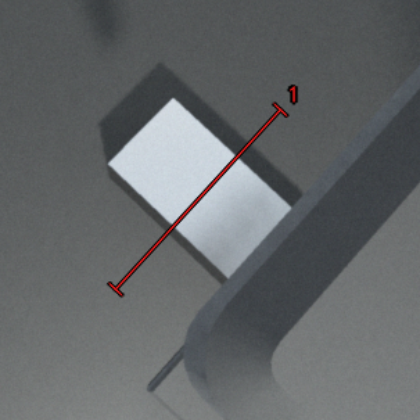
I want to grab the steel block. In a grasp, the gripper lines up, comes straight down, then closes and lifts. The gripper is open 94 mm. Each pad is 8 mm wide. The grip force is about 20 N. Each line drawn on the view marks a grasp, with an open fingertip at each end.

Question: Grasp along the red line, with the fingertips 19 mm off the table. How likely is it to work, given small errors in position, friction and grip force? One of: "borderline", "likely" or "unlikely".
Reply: likely
